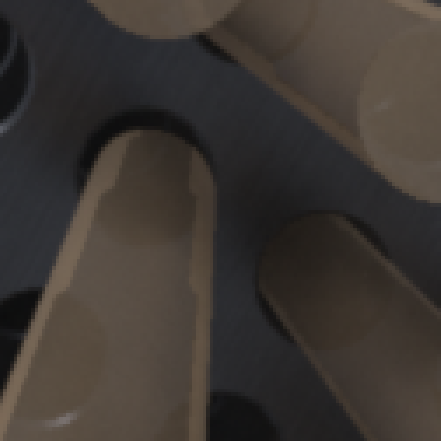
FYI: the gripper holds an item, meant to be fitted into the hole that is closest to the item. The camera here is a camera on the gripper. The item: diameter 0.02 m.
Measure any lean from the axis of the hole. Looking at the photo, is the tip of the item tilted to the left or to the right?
To the right.
